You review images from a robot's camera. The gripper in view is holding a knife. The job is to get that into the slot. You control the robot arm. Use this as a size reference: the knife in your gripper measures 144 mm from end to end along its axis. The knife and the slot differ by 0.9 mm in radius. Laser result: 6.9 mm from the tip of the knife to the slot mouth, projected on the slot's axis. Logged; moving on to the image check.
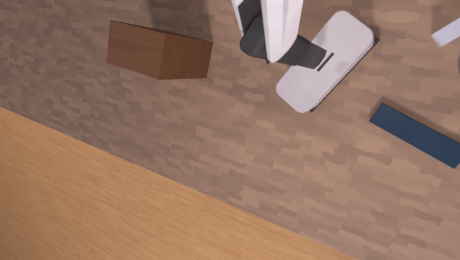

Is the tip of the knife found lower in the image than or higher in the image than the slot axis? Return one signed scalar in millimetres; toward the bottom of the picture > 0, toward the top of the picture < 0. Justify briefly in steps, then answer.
Tip at [321, 60], slot at [325, 62]
Gap along the axis ≈ 6.9 mm
Pushed straight in, it lands at [323, 60]
Its miss has a component of 1.3 px toward the top of the picture
Scale that way ≈ 1.08 px/mm
Offset = 1.3 / 1.08 = 1.2 mm
Answer: -1.2
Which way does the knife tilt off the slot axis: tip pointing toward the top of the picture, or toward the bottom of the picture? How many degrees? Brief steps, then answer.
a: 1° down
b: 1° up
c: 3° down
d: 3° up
Tip at [321, 60]
50 mm back along its center line: [306, 54]
If it were straight, that would be at [310, 58]
The difference has a component of 3.6 px toward the top of the picture
At about 1.32 px/mm, that's 3.6 / 1.32 = 2.7 mm
Its back end leans asin(2.7 / 50) = 3° that way, so its tip points toward the bottom of the picture
Answer: c
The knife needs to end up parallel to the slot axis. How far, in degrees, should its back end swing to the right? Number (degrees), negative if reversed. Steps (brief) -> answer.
Tip at [321, 60]
50 mm back along its center line: [306, 54]
If it were straight, that would be at [310, 58]
The difference has a component of 4.5 px to the left
At about 1.3 px/mm, that's 4.5 / 1.3 = 3.5 mm
Its back end leans asin(3.5 / 50) = 4° that way, so its tip points to the right
Answer: 4
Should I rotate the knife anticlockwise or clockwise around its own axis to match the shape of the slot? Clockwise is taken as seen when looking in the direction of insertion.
Clockwise
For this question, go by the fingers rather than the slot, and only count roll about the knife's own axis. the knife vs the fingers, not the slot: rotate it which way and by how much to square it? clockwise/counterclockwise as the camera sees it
clockwise, 7°
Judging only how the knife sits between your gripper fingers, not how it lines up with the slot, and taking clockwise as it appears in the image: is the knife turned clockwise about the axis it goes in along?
No
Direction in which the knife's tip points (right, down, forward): [0.51, -0.12, 0.85]
